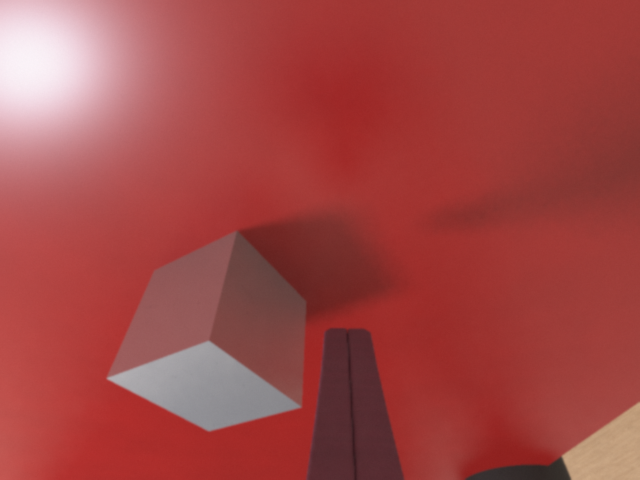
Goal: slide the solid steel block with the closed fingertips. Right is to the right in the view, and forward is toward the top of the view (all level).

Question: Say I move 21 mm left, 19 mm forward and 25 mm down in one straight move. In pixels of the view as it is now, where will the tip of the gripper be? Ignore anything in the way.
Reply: [279, 228]

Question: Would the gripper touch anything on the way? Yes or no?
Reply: No

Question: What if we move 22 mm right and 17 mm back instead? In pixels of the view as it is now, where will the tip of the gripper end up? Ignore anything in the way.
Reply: [411, 361]

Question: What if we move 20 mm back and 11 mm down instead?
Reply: [343, 336]

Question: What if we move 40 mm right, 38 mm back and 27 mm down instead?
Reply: [436, 328]
